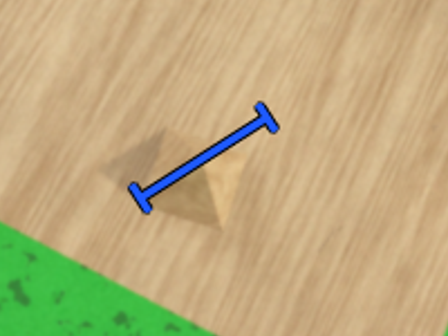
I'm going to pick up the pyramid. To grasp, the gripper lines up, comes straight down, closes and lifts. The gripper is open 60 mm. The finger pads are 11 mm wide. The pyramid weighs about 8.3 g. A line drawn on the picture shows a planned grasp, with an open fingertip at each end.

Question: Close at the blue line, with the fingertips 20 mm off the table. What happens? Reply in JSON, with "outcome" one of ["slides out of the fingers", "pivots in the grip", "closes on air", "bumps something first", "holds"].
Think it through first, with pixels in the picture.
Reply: Open fingertips: (140, 198) and (266, 117)
Way in: clear.
The fingers overlap it by 10 mm from their tips.
They meet a corner or a slope.
That's too steep for friction to hold.
Answer: {"outcome": "slides out of the fingers"}
